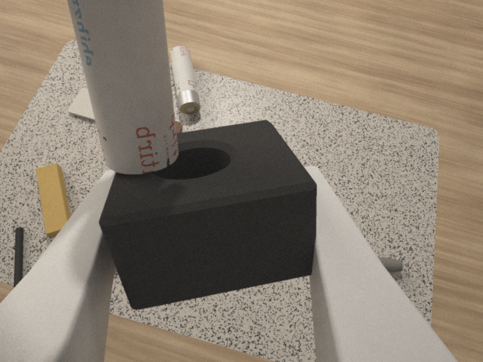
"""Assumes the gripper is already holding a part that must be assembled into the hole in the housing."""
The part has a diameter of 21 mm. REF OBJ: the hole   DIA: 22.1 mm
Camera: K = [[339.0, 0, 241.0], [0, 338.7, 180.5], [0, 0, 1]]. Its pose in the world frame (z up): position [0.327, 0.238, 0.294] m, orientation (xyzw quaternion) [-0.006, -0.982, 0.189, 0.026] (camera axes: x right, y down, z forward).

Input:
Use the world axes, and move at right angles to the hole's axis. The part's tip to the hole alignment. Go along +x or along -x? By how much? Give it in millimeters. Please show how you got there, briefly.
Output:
Move right ≈ 14.1 mm, along [-0.97, -0.25, -0.05]
Move farther from the camera ≈ -4.9 mm, along [0.23, -0.74, -0.63]
x: 14.1 × -0.97 + -4.9 × 0.23 = -14.8 mm
Final answer: 14.8 mm -x
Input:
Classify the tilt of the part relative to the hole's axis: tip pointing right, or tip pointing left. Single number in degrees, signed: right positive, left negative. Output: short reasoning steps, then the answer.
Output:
Tip at (142, 157)
30 mm back along its center line: (124, 50)
If it were straight, that would be at (113, 50)
The difference has a component of 11.3 px right
At about 4.15 px/mm, that's 11.3 / 4.15 = 2.7 mm
Its rear end leans asin(2.7 / 30) = 5° that way, so its tip points left
Final answer: -5
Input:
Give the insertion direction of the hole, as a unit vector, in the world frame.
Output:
[-0.12, 0.62, -0.77]
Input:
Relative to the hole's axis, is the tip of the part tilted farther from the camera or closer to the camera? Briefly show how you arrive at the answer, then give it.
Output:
If it were straight, the part would be seen about 67° from end-on
It's seen about 63° from end-on
Its rear end leans 67 - 63 = 4° closer to the camera, so its tip points farther from the camera
Final answer: farther
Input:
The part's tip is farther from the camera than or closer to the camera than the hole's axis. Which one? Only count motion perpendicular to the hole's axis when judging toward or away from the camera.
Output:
farther
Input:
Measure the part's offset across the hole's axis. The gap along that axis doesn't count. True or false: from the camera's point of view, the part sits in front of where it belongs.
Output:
False
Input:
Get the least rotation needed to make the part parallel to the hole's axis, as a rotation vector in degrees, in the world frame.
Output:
[2, 5, 3]
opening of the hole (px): (192, 157)
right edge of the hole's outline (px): (228, 150)
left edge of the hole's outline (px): (154, 165)
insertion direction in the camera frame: [0.10, 0.86, 0.49]
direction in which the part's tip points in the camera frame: [-0.01, 0.85, 0.52]
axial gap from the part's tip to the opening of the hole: 1.2 mm
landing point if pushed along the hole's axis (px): (143, 160)
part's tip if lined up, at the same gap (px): (192, 154)
